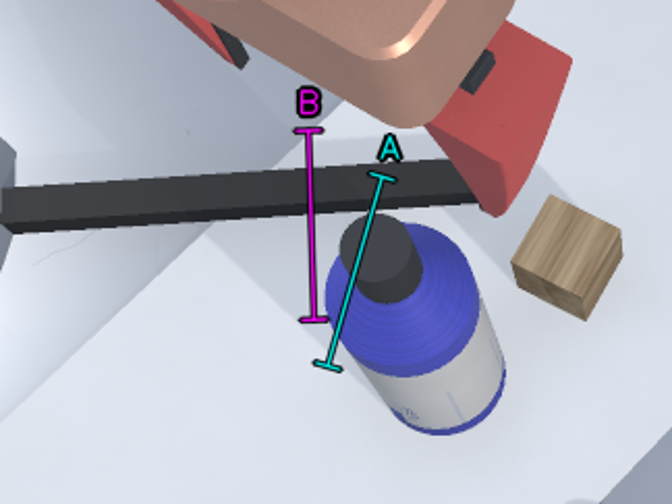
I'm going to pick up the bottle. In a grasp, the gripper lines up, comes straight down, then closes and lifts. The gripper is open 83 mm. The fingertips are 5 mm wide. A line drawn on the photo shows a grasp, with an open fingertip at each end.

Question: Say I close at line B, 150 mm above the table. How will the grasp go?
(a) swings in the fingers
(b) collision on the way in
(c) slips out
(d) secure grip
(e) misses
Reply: e
